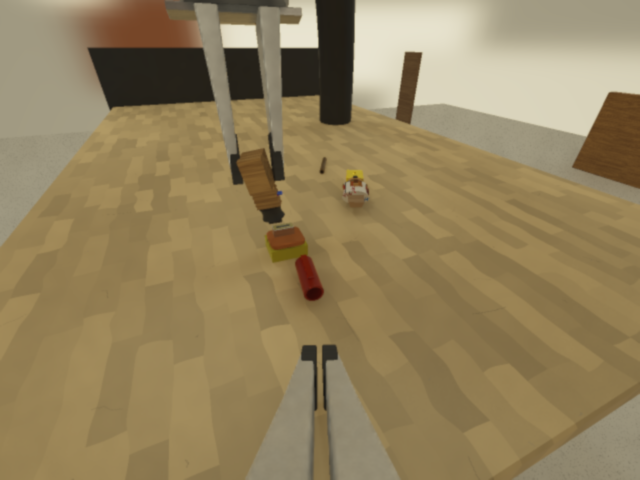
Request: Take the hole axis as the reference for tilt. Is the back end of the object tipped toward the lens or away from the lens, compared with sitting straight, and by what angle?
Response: Toward the lens, 3.1°
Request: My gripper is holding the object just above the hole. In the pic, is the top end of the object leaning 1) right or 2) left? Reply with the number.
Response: 2
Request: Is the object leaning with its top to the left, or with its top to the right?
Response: Top to the left
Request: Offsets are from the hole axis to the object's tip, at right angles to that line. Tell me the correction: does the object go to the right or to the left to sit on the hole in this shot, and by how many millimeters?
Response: To the right, 6.2 millimeters
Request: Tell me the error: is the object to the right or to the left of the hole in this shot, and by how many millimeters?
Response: To the left, 6.2 millimeters
